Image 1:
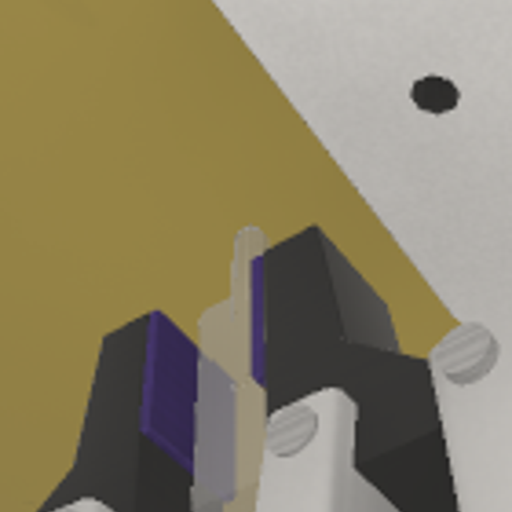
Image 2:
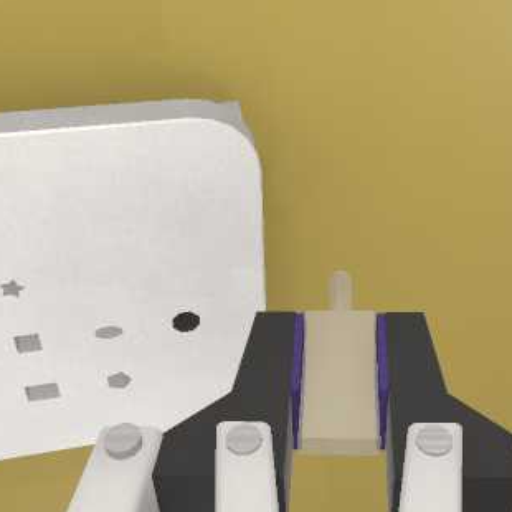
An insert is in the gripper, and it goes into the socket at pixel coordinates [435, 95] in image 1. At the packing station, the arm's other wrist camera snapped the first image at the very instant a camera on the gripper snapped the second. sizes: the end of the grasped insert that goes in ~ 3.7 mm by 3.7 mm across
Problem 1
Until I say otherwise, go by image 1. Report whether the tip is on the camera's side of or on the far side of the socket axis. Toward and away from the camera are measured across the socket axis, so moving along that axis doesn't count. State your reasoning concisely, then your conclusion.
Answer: Image 1: tip at [251, 234], socket at [435, 95]
Image 2: tip at [340, 276], socket at [186, 322]
Let g be the gap along the axis, d the offset away from image 1's camera, and s the offset to the right in image 1
s ≈ -15.2 mm
In image 1 it looks 18.3 mm out along the axis: 0.64 g + 0.77 d + 0.08 s = 18.3
In image 2 it looks -4.3 mm out along the axis: 0.69 g - 0.54 d - 0.48 s = -4.3
Solving: g = 1.8 mm, d = 23.8 mm
So: far side
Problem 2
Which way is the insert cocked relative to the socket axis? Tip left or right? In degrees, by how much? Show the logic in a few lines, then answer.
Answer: Tip at [251, 234]
30 mm back along its center line: [251, 441]
If it were straight, that would be at [184, 456]
The difference has a component of 62.4 px right
At about 10.67 px/mm, that's 62.4 / 10.67 = 5.8 mm
Its back end leans asin(5.8 / 30) = 11° that way, so its tip points left
So: 11° left
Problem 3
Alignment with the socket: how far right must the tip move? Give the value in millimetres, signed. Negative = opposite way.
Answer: +15.2
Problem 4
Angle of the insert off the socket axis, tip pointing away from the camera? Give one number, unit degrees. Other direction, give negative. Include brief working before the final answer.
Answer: If it were straight, the insert would be seen about 48° from end-on
It's seen about 40° from end-on
Its back end leans 48 - 40 = 8° towards the camera, so its tip points away from the camera
So: +8
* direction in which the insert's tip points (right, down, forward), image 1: [0.00, -0.59, 0.81]
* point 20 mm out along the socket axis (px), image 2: [196, 410]
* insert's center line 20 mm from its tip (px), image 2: [339, 358]
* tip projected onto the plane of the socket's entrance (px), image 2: [338, 269]
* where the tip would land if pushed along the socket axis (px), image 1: [255, 221]
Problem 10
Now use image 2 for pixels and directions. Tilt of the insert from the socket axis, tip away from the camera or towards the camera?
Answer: away
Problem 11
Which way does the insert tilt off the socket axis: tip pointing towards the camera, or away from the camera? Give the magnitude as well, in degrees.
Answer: 4° away
